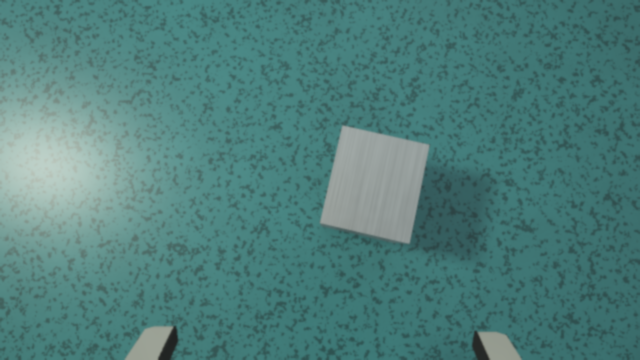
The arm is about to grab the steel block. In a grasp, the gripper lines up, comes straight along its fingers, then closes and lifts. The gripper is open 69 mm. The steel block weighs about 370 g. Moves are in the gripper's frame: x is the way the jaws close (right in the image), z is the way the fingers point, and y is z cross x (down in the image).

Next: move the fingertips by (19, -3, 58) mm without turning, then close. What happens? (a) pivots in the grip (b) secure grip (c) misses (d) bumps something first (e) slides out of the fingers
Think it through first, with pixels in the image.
Open fingertips: (282, 211) and (479, 213)
Their height above the table: 44 mm
Way in: clear.
Between the pads: nothing. They close 5 mm short of it.
Answer: c

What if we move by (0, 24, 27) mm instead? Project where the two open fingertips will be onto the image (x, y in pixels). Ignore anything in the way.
(213, 334) and (436, 338)

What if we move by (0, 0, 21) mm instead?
(200, 279) and (450, 283)
